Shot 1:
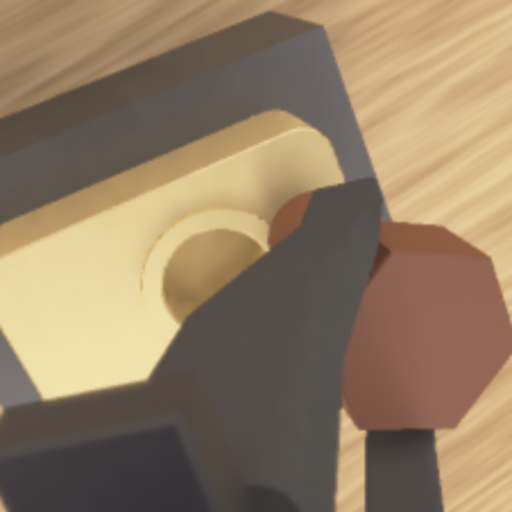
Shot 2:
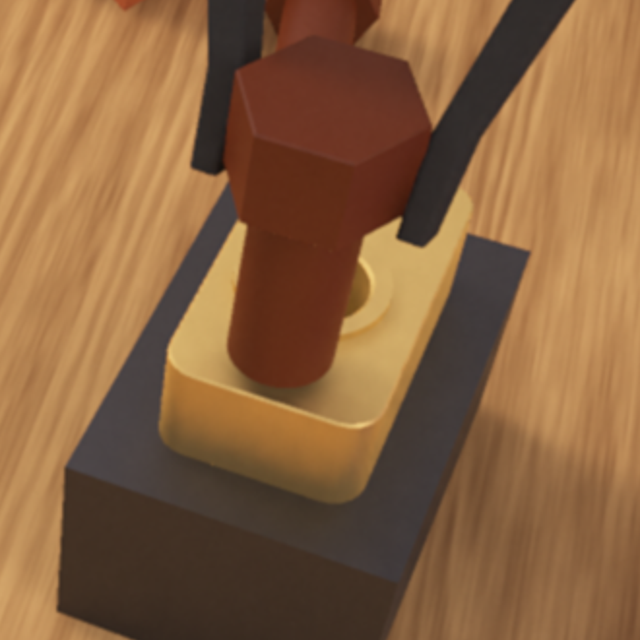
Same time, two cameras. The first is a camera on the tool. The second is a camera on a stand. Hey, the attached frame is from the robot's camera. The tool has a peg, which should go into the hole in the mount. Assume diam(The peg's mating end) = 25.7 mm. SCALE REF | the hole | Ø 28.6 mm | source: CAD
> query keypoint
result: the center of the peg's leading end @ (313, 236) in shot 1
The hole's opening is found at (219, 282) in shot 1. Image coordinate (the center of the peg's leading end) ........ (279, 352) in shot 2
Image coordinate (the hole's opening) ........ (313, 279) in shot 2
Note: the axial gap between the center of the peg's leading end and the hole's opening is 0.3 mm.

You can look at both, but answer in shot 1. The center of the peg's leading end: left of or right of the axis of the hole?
Right
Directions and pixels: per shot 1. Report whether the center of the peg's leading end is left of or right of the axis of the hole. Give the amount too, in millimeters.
Right, 25.5 mm
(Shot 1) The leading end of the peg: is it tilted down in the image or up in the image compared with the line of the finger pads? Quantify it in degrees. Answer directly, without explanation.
Down, 1°
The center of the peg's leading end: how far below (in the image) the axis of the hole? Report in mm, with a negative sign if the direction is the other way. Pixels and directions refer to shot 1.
-9.7
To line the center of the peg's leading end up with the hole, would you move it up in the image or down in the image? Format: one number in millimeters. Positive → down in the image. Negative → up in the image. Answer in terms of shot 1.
9.7
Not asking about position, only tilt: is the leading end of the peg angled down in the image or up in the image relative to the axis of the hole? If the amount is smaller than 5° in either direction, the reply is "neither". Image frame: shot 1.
neither
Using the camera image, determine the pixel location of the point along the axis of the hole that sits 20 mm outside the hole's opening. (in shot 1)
(236, 310)
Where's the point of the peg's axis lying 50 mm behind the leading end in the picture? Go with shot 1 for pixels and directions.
(380, 300)
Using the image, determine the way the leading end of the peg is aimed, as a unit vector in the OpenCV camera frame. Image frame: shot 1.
[-0.36, -0.30, 0.89]
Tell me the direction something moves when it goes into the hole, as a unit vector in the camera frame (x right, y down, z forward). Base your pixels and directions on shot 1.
[-0.36, -0.31, 0.88]
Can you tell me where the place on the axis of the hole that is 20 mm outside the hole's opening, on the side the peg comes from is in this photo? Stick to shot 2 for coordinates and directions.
(325, 217)
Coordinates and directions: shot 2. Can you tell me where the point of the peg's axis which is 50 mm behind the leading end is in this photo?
(313, 190)
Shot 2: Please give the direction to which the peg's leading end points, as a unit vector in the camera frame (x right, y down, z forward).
[0.00, 0.60, 0.80]
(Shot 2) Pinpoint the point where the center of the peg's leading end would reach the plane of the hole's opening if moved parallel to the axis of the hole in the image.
(279, 352)
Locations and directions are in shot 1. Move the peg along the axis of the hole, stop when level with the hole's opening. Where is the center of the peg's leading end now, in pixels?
(313, 235)
